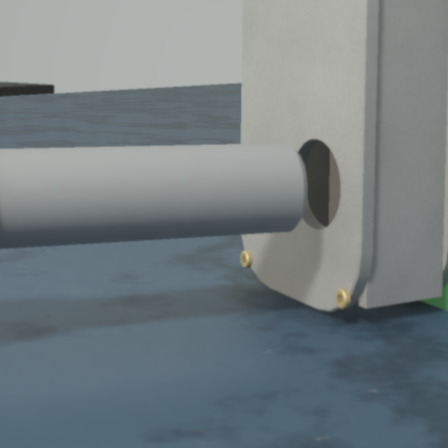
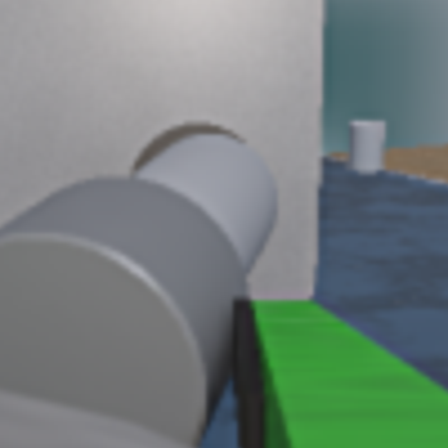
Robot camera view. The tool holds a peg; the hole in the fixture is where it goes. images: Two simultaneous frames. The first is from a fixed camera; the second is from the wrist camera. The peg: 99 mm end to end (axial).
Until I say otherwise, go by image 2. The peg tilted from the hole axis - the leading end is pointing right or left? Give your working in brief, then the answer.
Leading end at (211, 200)
50 mm back along its center line: (151, 270)
If it were straight, that would be at (216, 274)
The difference has a component of 65.5 px left
At about 8.63 px/mm, that's 65.5 / 8.63 = 7.6 mm
Its back end leans asin(7.6 / 50) = 9° that way, so its leading end points right
Final answer: right
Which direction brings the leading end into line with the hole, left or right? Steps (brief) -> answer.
Leading end at (211, 200), hole at (197, 192)
Gap along the axis ≈ 7.5 mm
Pushed straight in, it lands at (211, 192)
Its miss has a component of 13.8 px right
Scale that way ≈ 6.49 px/mm
Offset = 13.8 / 6.49 = 2.1 mm
Final answer: left
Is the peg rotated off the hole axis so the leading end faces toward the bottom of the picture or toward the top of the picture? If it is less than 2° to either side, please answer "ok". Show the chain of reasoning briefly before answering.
Leading end at (211, 200)
50 mm back along its center line: (151, 270)
If it were straight, that would be at (216, 274)
The difference has a component of 2.9 px toward the top of the picture
At about 8.43 px/mm, that's 2.9 / 8.43 = 0.3 mm
Its back end leans asin(0.3 / 50) = 0° that way
Final answer: ok
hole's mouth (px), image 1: (315, 184)
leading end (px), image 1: (292, 187)
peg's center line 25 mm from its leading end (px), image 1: (187, 191)
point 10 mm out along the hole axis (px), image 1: (278, 186)
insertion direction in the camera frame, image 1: [0.83, -0.02, 0.55]
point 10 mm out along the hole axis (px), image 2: (197, 203)
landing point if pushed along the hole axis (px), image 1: (320, 184)
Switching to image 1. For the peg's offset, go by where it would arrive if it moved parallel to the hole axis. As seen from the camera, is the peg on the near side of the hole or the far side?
near
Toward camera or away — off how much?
2.1 mm toward the camera.
